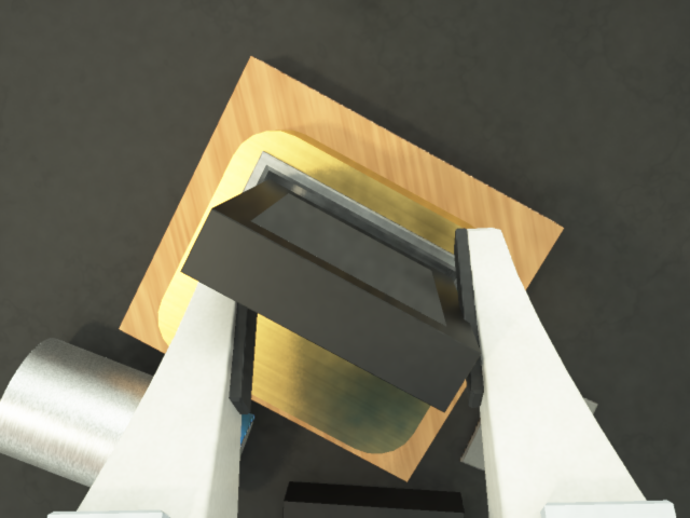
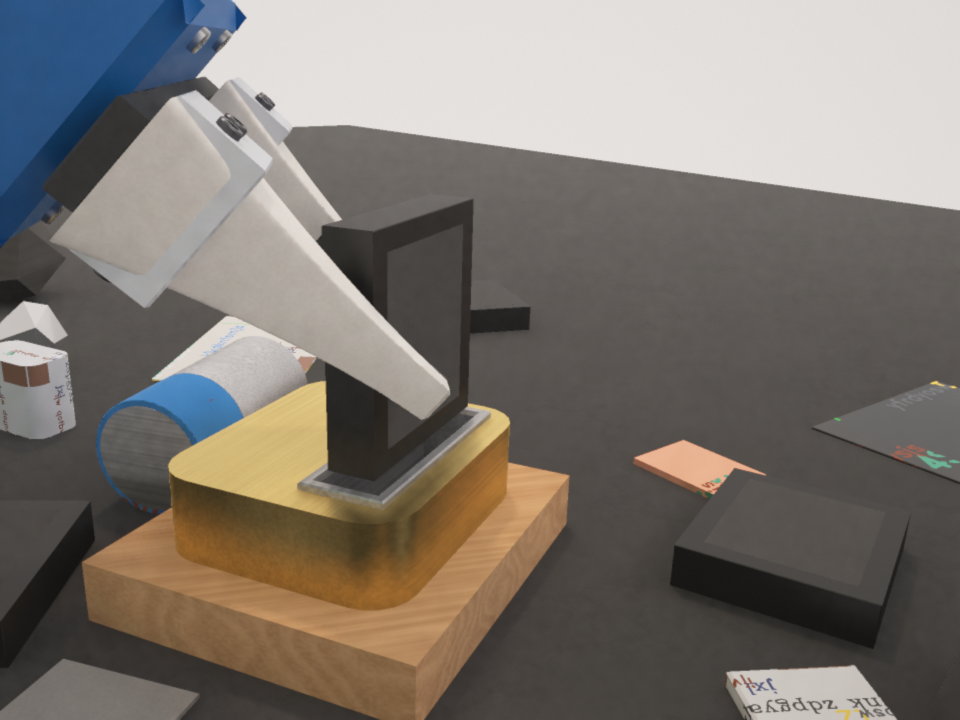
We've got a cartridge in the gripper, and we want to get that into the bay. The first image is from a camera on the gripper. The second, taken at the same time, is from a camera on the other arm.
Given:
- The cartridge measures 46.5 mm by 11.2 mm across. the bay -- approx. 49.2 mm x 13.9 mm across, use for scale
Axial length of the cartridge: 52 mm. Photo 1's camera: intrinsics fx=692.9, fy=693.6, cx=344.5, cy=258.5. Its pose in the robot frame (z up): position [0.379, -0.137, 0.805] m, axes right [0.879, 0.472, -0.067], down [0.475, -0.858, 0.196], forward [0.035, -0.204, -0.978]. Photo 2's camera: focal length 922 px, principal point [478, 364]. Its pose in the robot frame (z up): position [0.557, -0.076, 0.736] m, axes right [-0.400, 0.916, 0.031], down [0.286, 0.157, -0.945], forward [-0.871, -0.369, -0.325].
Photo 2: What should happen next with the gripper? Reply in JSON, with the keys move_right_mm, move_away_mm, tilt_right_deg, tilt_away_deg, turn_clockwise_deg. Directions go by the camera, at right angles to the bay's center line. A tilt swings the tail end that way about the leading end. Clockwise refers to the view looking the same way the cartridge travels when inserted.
{"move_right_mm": -0.1, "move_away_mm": 0.1, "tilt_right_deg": 0, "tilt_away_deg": 0, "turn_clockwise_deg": 0}

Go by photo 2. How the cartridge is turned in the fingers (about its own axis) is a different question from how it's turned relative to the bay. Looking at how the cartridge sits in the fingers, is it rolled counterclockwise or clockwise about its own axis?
clockwise
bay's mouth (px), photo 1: [349, 249]
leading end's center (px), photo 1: [349, 250]
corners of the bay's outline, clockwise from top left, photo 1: [268, 170], [459, 274], [428, 325], [240, 224]
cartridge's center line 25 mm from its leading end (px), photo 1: [341, 274]
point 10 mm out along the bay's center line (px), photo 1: [346, 257]
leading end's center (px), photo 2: [403, 436]
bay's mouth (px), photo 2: [403, 442]
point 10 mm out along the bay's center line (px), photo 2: [403, 402]
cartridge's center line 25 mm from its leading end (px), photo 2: [404, 331]
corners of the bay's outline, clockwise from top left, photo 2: [318, 479], [424, 403], [474, 412], [376, 493]
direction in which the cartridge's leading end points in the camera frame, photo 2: [-0.03, 0.94, 0.33]
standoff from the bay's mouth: 1.7 mm
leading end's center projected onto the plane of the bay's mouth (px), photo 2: [403, 443]
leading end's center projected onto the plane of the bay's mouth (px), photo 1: [349, 248]

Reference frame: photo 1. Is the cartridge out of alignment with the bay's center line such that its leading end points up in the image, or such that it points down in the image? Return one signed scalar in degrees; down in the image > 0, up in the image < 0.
-0.1
